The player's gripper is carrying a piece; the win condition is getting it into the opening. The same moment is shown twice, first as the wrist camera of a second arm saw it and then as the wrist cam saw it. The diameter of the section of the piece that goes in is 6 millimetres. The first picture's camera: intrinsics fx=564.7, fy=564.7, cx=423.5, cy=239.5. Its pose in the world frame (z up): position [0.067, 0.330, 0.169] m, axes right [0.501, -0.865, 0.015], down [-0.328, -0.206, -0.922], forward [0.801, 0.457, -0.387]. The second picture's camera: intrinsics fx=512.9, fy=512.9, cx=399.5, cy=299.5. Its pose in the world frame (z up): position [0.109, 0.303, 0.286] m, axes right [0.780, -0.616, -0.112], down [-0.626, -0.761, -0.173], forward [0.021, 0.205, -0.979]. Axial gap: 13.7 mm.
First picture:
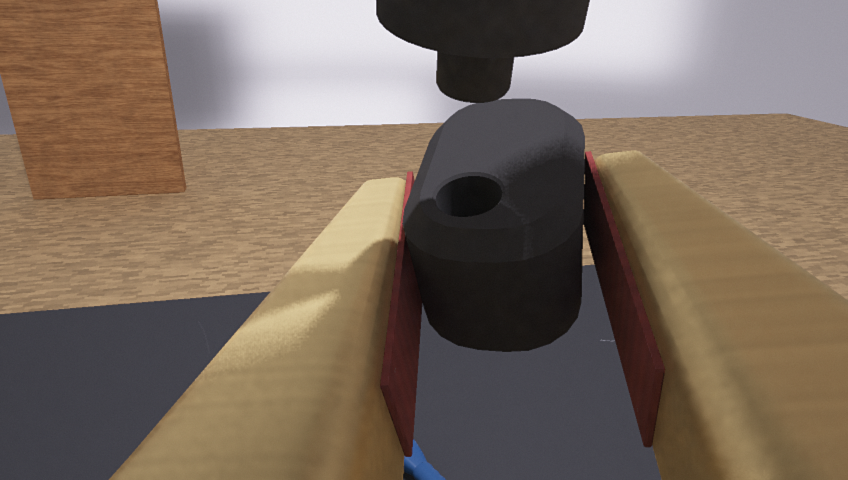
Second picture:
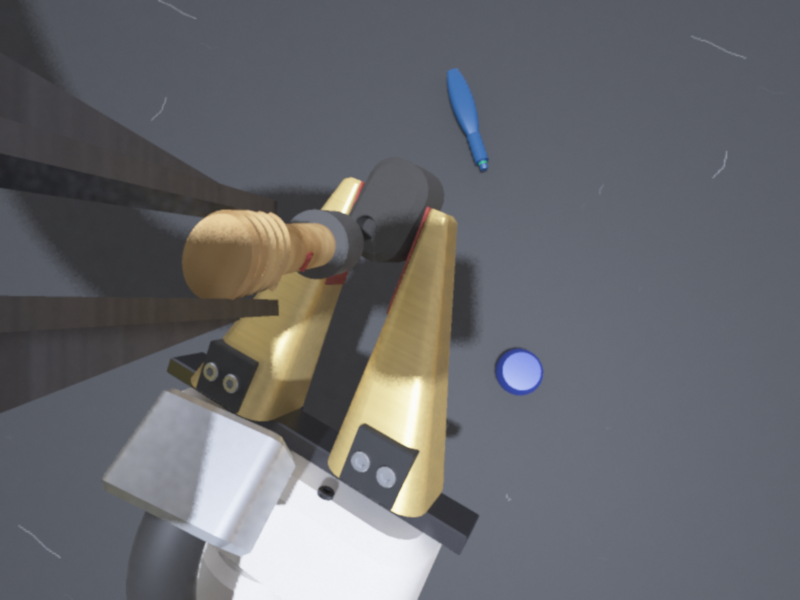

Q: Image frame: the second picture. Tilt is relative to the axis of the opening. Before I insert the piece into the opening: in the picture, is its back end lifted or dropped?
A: Dropped

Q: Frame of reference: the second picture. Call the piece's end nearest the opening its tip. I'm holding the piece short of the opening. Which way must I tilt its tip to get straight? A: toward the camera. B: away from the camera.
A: A

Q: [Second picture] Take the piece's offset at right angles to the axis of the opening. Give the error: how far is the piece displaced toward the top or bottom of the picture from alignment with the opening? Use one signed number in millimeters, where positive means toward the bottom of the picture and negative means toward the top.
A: +4 mm

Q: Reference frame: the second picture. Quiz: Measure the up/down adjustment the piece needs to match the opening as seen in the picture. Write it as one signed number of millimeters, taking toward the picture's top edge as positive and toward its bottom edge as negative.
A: +4 mm

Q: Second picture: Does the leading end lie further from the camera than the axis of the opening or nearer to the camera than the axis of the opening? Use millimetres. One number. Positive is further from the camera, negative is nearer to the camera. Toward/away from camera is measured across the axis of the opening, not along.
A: -1

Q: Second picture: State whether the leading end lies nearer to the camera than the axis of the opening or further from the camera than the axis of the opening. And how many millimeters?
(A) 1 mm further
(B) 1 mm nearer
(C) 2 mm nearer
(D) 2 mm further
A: B
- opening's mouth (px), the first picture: (468, 193)
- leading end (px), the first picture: (472, 85)
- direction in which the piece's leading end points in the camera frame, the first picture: [-0.03, 0.74, 0.68]
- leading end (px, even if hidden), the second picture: (341, 241)
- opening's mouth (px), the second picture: (364, 227)
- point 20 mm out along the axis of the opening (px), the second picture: (326, 222)
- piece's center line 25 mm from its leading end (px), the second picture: (301, 246)
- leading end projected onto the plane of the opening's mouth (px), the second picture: (365, 243)
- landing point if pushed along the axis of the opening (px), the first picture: (488, 215)
